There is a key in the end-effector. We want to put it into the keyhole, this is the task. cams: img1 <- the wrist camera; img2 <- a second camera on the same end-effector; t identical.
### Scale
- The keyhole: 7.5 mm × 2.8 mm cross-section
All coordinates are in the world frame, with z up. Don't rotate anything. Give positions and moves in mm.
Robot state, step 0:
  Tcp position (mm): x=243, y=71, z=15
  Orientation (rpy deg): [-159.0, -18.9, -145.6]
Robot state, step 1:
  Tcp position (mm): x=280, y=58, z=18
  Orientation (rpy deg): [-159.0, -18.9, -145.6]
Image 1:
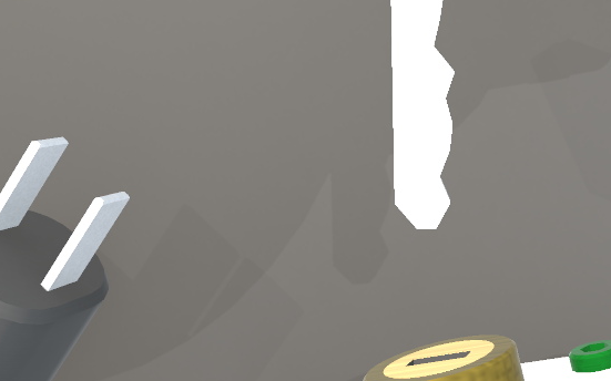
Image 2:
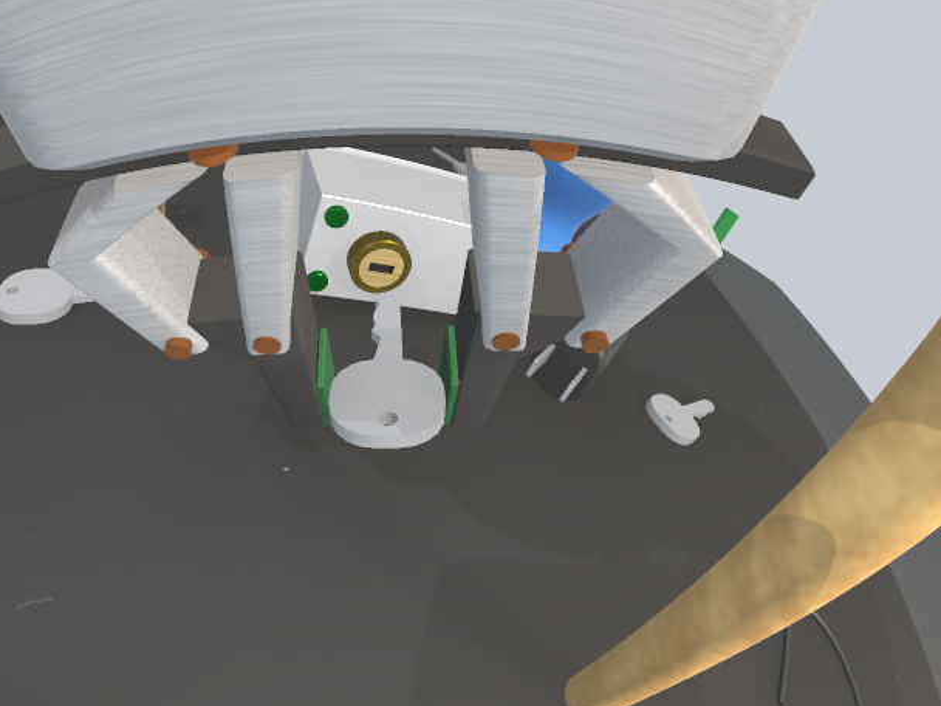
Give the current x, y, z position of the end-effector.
x=280, y=58, z=18
